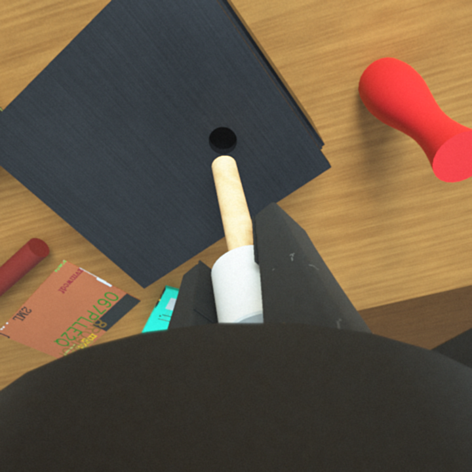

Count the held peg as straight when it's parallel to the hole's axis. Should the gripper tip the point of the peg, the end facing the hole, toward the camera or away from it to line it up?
Away from it
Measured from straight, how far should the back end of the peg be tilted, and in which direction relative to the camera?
12°, toward the camera
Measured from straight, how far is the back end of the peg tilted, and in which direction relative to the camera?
12°, away from the camera
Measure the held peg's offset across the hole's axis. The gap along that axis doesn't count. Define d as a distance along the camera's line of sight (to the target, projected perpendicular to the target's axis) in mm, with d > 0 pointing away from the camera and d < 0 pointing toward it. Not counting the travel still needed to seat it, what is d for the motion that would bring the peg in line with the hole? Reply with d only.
-5
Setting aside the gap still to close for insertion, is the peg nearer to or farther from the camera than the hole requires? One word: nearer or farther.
farther
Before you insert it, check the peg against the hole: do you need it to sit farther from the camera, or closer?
Closer
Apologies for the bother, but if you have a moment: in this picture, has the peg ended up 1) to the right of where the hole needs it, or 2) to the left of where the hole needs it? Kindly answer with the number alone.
1
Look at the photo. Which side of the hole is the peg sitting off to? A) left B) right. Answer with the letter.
B
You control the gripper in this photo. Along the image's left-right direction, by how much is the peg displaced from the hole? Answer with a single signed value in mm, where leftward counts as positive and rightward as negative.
-1 mm
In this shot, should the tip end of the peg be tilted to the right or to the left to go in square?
It should be tilted to the right.
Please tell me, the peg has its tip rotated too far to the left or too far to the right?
Too far to the left.
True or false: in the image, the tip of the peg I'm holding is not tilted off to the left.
False
